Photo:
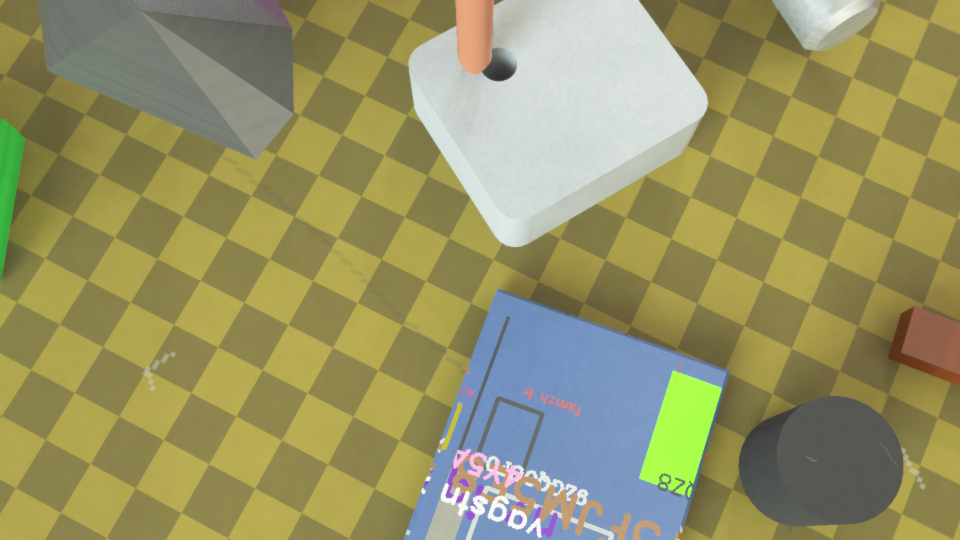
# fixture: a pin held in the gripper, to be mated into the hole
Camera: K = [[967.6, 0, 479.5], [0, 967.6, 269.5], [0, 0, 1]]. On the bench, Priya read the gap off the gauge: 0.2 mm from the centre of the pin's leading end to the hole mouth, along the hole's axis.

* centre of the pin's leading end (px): (474, 65)
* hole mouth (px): (498, 64)
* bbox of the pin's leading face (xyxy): [464, 56, 484, 74]
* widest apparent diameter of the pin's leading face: 20 px
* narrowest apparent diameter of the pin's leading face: 18 px
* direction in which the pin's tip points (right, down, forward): [-0.01, 0.27, 0.96]
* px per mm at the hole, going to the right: 6.2
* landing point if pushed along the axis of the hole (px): (474, 65)
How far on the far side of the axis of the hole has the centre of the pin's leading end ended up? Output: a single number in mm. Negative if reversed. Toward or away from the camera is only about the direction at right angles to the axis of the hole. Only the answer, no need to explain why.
-0.3
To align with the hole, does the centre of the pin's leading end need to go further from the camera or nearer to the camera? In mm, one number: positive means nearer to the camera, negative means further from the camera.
-0.3
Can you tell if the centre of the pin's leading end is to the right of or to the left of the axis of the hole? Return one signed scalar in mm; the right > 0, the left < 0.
-3.9
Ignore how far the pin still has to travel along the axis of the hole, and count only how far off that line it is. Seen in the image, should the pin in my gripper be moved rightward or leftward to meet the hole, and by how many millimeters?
Rightward, 3.9 mm
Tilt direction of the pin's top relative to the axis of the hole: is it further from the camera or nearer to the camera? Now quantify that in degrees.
0 degrees
